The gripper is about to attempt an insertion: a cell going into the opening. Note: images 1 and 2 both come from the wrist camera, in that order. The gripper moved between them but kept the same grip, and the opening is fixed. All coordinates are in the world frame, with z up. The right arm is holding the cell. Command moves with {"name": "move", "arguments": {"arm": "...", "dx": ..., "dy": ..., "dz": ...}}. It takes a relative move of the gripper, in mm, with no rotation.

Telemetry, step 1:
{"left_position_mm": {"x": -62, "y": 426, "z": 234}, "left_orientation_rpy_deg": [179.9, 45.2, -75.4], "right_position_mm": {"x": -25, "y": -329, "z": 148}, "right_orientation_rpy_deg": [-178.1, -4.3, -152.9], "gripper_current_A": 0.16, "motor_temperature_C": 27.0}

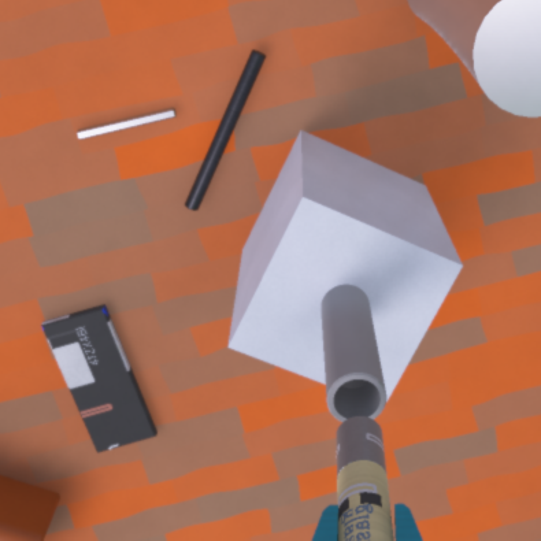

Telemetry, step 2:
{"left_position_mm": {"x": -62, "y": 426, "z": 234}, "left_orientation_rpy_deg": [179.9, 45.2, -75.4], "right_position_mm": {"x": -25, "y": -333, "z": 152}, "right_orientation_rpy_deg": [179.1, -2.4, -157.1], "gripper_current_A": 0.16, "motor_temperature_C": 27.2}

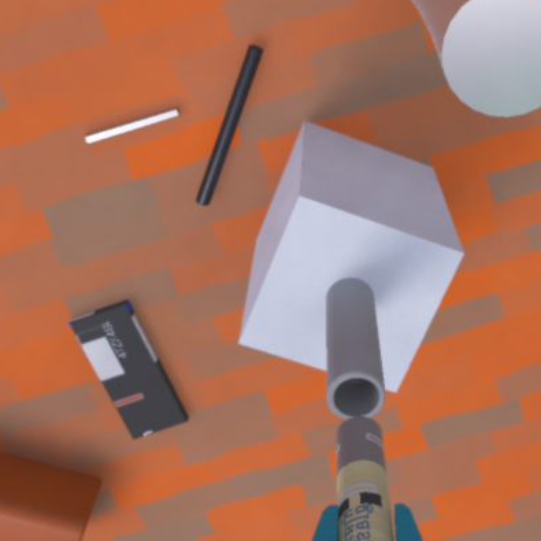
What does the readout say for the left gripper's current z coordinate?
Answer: 234

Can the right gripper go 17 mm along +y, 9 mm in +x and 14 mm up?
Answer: {"name": "move", "arguments": {"arm": "right", "dx": 9, "dy": 17, "dz": 14}}

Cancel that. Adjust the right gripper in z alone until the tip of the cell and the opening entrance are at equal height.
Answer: {"name": "move", "arguments": {"arm": "right", "dx": 0, "dy": 0, "dz": -13}}

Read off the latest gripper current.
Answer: 0.16 A
